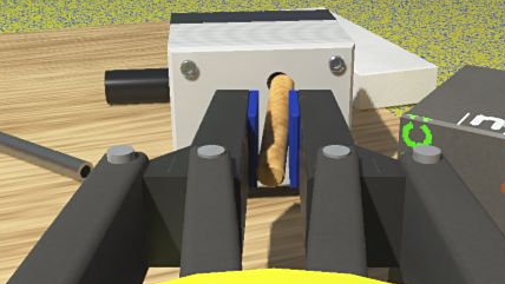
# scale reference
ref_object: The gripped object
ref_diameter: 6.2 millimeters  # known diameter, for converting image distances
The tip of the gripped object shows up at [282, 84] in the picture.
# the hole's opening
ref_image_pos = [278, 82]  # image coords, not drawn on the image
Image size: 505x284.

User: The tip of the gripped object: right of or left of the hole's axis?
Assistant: right
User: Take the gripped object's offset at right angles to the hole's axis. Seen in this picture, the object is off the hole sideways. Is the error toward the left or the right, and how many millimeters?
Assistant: Toward the right, 1.1 mm
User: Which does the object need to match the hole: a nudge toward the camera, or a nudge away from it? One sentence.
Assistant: It needs a nudge away from the camera.
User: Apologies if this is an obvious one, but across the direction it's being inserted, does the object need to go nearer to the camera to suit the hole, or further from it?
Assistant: further
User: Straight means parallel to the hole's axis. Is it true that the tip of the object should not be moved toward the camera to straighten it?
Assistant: Yes
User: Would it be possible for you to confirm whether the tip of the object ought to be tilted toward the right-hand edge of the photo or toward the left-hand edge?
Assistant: It ought to be tilted toward the left-hand edge.
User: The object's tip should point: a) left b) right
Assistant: a
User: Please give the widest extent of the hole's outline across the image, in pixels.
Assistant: 23 px
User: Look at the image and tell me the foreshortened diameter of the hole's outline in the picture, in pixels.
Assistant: 21 px
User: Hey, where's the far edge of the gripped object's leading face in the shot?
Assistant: [286, 92]
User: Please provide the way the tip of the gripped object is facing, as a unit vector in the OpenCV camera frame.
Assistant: [0.08, -0.51, 0.85]
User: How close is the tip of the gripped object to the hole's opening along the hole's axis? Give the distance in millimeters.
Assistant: 10.4 mm
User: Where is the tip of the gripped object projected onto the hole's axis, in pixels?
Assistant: [282, 95]
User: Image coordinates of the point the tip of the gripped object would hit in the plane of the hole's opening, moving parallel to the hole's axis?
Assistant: [278, 72]
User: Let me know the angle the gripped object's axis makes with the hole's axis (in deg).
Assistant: 14.5°
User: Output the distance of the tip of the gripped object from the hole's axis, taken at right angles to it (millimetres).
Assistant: 3.1 mm
